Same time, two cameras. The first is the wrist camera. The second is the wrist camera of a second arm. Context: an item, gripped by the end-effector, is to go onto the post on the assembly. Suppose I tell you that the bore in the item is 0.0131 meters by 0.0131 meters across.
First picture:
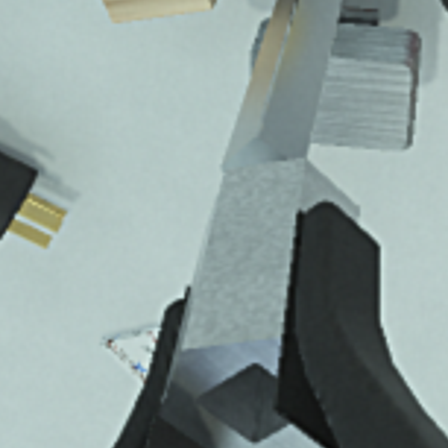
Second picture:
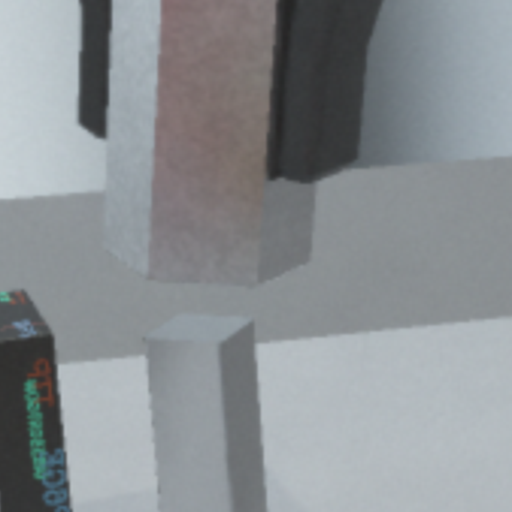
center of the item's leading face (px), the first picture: [281, 216]
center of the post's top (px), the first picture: [262, 170]
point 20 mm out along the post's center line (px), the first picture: [240, 246]
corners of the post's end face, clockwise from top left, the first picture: [218, 169], [255, 136], [306, 171], [267, 202]
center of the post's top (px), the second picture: [199, 327]
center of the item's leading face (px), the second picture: [207, 256]
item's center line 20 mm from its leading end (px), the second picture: [215, 122]
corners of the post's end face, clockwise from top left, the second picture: [141, 337], [180, 313], [255, 317], [220, 342]
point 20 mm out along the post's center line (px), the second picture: [189, 197]
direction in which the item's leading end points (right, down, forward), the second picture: [-0.10, 0.95, 0.30]
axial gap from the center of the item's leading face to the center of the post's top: 12.4 mm
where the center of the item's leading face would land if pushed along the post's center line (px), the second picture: [213, 338]
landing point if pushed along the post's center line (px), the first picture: [292, 171]
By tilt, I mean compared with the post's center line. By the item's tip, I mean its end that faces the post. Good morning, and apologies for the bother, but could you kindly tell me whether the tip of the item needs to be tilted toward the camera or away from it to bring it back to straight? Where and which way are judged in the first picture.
Toward
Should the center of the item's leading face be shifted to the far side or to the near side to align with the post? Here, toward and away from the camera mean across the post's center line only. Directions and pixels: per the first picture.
far side
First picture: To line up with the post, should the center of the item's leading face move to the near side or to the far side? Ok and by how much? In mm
1.8 mm to the far side
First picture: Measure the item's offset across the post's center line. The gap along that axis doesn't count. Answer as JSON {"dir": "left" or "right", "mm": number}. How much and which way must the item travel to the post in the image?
{"dir": "left", "mm": 6.0}
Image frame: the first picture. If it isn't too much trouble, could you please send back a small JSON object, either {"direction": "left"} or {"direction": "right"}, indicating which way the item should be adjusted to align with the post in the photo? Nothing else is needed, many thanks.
{"direction": "left"}
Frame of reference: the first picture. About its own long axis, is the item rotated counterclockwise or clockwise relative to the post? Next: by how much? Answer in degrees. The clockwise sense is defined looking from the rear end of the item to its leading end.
8 deg clockwise
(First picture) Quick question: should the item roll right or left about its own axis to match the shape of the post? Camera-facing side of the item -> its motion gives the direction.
left
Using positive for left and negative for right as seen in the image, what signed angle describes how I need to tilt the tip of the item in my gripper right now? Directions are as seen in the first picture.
-3°
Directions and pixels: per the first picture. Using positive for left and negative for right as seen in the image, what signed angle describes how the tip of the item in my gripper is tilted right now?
3°
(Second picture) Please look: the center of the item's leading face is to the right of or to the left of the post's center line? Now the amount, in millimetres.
1.9 mm right
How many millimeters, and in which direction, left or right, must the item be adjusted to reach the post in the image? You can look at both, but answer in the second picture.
1.9 mm, left
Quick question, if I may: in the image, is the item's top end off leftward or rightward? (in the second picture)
It is off 7° rightward.
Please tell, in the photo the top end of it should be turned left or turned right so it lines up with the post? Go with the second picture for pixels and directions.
left
